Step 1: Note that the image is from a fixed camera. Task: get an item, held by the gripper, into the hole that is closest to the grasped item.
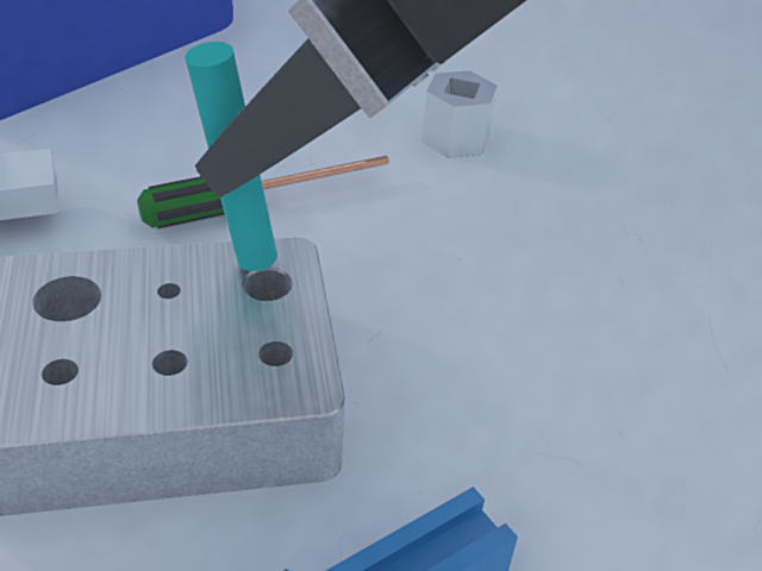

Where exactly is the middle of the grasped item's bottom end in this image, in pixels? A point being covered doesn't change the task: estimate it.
(257, 257)
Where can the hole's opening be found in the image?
(267, 283)
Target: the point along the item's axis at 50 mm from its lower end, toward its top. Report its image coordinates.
(225, 124)
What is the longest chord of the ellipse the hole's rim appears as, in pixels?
46 px
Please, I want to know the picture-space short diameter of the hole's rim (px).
31 px
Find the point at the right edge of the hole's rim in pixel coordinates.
(290, 283)
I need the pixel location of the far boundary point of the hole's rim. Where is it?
(266, 268)
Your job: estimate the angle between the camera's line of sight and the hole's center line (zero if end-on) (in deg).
47°
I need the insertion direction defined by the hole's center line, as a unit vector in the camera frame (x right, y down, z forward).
[-0.06, 0.74, 0.68]
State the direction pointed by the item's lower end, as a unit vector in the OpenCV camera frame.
[0.09, 0.72, 0.69]
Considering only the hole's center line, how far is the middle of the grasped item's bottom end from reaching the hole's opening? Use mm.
3.3 mm
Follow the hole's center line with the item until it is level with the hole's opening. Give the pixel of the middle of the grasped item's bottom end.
(257, 265)
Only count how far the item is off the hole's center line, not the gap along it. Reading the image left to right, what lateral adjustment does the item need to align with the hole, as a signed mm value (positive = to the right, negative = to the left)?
+2.8 mm
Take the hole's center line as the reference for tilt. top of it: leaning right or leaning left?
left
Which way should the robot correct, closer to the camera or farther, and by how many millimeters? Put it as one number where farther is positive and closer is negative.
-8.8 mm
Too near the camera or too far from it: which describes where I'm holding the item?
Too far from it.
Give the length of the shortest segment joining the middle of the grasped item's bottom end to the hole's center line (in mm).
9.3 mm
